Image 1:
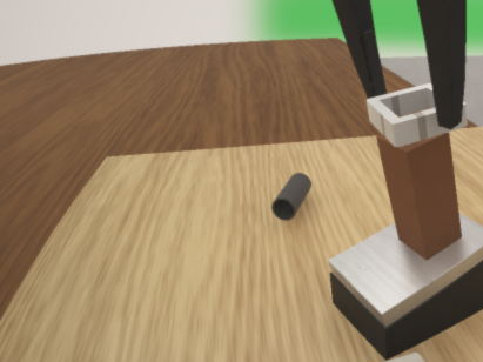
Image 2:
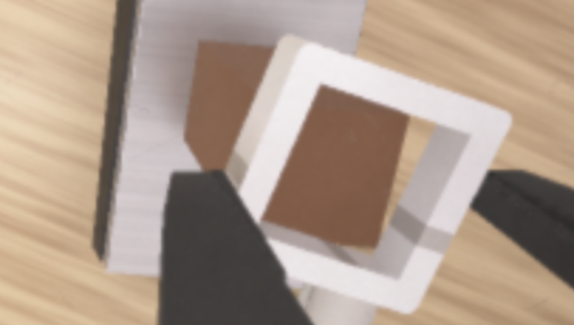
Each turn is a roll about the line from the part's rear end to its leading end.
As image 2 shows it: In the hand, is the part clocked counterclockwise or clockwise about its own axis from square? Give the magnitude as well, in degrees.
19 degrees clockwise
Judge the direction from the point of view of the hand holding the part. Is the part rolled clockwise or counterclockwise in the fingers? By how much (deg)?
19 degrees clockwise
